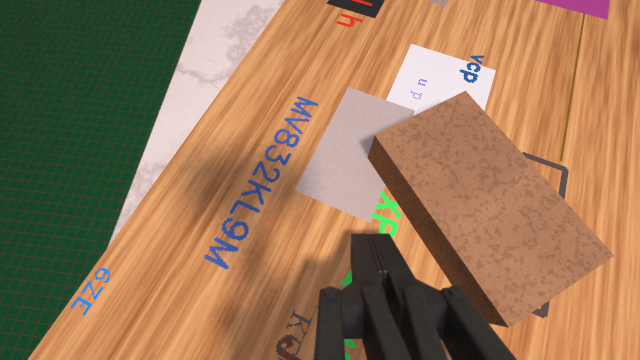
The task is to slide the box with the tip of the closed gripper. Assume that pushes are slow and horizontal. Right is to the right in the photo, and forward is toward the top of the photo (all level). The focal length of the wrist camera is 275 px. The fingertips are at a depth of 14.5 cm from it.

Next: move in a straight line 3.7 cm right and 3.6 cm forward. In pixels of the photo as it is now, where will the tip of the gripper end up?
[430, 181]

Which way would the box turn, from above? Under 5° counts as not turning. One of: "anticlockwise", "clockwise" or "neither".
clockwise
